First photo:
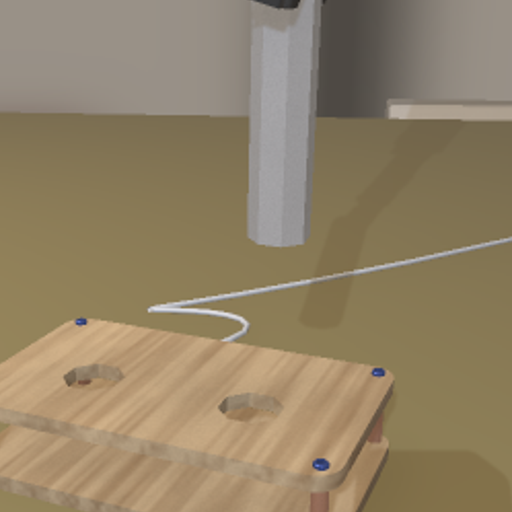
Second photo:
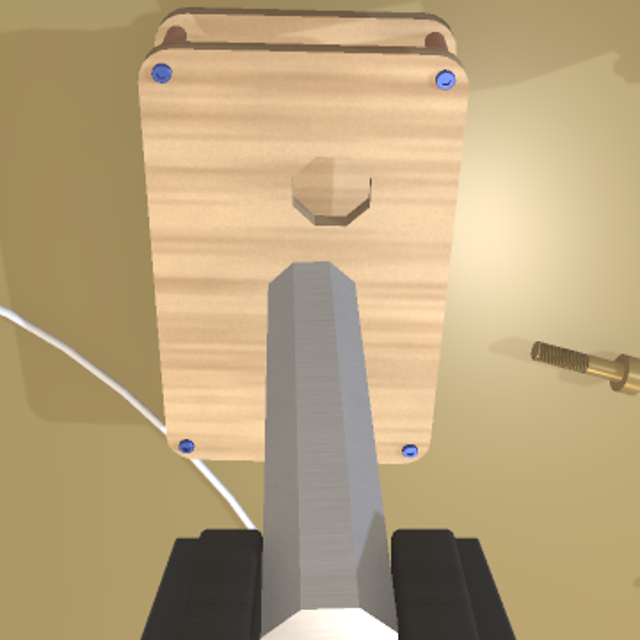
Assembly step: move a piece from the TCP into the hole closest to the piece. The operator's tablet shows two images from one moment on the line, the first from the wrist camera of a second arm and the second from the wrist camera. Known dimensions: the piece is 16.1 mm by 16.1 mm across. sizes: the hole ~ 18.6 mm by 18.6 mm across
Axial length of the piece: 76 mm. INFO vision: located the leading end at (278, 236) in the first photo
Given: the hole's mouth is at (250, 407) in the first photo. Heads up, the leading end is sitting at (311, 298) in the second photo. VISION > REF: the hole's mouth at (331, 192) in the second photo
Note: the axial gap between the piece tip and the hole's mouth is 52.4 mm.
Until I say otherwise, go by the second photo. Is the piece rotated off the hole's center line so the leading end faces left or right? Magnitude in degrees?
left, 2°

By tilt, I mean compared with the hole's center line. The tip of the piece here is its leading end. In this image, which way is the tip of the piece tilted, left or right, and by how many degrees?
Left, 2 degrees

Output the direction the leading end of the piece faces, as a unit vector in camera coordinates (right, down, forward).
[-0.04, -0.50, 0.87]

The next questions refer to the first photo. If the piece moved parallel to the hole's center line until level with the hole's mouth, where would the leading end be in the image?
(274, 405)

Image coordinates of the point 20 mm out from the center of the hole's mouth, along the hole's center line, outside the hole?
(251, 345)

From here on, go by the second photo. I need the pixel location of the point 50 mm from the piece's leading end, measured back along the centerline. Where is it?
(321, 494)

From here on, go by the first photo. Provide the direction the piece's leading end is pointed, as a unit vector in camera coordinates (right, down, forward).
[0.00, 0.92, 0.39]

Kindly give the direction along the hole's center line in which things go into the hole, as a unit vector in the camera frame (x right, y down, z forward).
[0.00, 0.94, 0.35]

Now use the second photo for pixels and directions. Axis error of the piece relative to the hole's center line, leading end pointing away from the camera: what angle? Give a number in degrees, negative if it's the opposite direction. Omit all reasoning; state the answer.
1

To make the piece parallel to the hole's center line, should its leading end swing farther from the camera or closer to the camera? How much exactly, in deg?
closer, 1°

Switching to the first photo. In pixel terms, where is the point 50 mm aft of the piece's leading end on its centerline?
(285, 52)

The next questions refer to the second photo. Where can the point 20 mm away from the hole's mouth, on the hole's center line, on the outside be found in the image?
(331, 236)

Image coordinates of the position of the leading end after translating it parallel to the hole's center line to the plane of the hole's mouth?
(314, 169)

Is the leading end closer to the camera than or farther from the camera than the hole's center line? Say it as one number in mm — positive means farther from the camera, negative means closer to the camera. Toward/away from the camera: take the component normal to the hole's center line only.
-6.0

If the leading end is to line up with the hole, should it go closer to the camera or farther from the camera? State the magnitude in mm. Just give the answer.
farther, 6.0 mm
